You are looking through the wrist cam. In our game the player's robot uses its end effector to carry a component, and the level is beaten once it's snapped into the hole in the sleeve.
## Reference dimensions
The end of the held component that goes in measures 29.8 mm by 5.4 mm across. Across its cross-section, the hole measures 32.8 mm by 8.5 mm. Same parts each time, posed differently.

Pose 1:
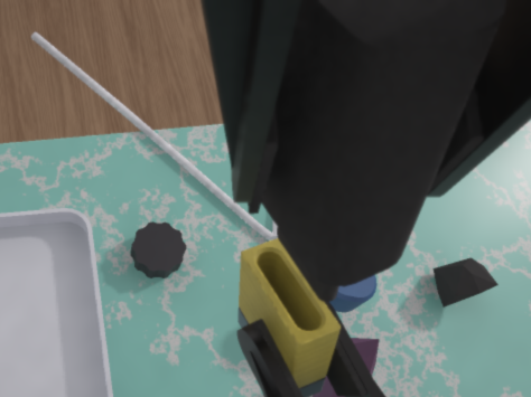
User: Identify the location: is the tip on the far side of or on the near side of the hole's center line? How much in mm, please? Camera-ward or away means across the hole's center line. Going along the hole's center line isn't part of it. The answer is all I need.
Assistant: far side, 3.1 mm

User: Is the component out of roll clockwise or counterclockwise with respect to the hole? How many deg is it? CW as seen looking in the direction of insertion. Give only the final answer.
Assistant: counterclockwise, 1°

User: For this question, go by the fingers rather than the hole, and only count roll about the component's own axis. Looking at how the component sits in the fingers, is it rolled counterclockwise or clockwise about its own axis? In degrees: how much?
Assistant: counterclockwise, 23°

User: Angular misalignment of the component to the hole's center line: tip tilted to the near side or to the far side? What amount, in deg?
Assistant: far side, 5°
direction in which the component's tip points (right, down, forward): [0.07, 0.54, 0.84]
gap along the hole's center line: 8.6 mm

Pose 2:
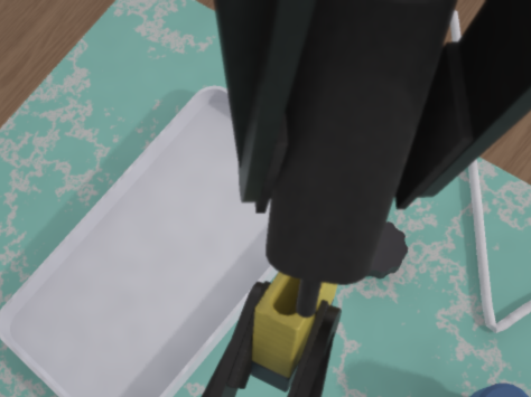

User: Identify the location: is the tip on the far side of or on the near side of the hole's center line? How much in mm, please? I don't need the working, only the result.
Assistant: near side, 6.9 mm

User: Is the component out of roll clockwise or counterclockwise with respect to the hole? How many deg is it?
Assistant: counterclockwise, 18°

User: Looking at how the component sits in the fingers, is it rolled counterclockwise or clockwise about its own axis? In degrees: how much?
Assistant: clockwise, 15°

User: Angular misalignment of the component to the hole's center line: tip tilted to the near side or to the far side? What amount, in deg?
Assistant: near side, 3°
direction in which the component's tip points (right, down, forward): [0.02, 0.65, 0.76]
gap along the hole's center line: 6.8 mm

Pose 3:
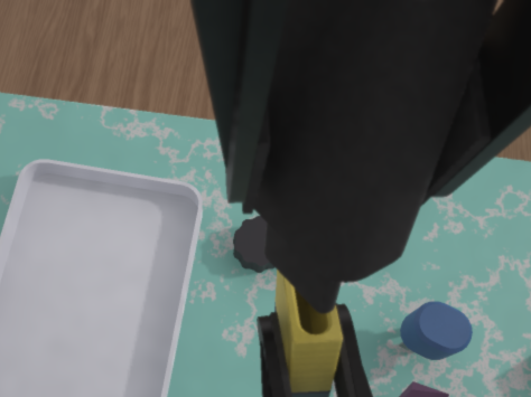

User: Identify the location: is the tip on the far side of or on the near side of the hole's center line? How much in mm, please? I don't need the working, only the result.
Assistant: near side, 4.4 mm

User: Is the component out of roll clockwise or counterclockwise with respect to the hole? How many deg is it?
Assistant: counterclockwise, 31°

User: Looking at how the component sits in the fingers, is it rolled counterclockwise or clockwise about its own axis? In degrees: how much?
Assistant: counterclockwise, 31°

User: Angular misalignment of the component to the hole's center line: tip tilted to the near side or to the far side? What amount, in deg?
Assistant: near side, 2°
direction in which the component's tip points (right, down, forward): [0.02, 0.65, 0.76]
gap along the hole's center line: 9.1 mm

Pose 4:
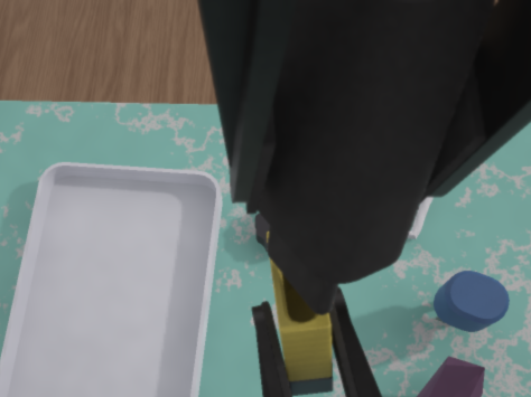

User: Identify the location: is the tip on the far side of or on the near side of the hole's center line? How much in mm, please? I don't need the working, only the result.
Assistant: near side, 3.7 mm

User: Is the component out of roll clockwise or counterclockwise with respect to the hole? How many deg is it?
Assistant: counterclockwise, 26°

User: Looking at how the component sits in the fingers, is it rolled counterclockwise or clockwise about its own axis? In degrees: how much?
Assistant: counterclockwise, 26°

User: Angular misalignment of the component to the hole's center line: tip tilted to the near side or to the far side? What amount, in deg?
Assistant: near side, 3°
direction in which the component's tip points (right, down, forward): [0.02, 0.65, 0.76]
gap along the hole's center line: 2.5 mm

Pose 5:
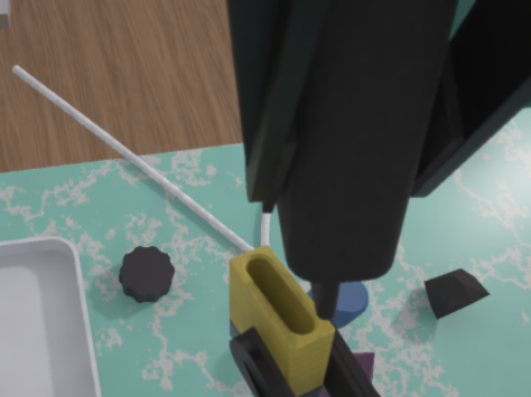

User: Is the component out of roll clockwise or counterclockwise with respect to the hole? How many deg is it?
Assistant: clockwise, 25°

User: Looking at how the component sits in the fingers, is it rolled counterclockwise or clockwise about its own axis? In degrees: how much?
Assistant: 0°

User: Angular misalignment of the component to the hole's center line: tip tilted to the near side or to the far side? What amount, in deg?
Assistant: 0°
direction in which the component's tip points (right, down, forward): [0.09, 0.66, 0.75]
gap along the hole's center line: 5.5 mm

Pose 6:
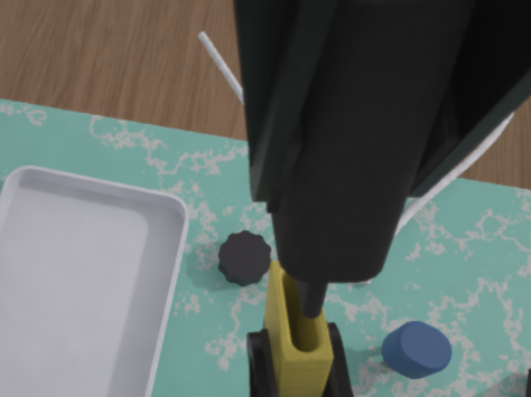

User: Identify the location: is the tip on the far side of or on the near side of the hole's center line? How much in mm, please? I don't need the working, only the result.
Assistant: 0.0 mm

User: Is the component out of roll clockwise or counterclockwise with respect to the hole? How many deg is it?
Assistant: 0°

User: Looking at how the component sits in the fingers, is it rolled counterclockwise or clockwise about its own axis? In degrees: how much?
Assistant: 0°

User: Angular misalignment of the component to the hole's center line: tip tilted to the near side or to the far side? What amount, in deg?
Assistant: 0°
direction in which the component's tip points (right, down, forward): [0.02, 0.65, 0.76]
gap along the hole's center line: 13.0 mm

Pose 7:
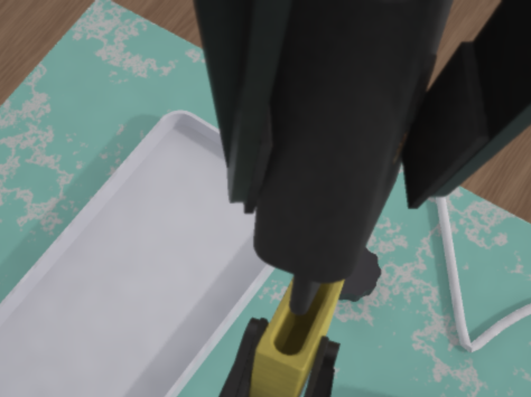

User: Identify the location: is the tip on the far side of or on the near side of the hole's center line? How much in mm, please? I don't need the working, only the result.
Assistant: far side, 6.6 mm

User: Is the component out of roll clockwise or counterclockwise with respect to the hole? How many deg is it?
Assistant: clockwise, 1°

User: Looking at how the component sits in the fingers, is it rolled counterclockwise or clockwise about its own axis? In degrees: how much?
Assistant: clockwise, 29°

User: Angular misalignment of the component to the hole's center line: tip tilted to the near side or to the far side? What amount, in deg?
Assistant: near side, 1°
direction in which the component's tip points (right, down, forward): [0.02, 0.65, 0.76]
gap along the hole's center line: 6.8 mm

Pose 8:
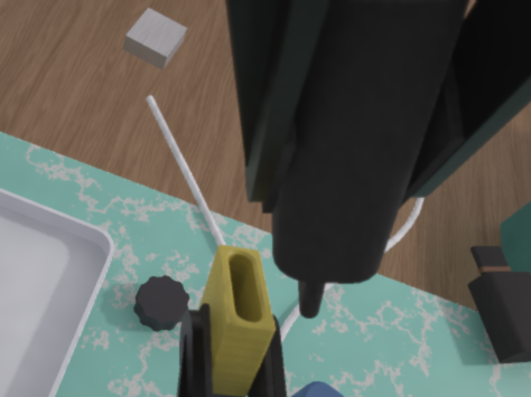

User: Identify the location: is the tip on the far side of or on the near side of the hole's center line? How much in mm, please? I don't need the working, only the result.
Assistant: near side, 2.0 mm

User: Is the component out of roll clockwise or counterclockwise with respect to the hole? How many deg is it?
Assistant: clockwise, 5°

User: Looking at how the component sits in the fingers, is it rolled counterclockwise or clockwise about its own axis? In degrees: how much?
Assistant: clockwise, 5°

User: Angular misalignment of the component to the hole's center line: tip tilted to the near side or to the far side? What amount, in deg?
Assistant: far side, 15°
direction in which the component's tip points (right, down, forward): [0.02, 0.65, 0.76]
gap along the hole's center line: 11.3 mm
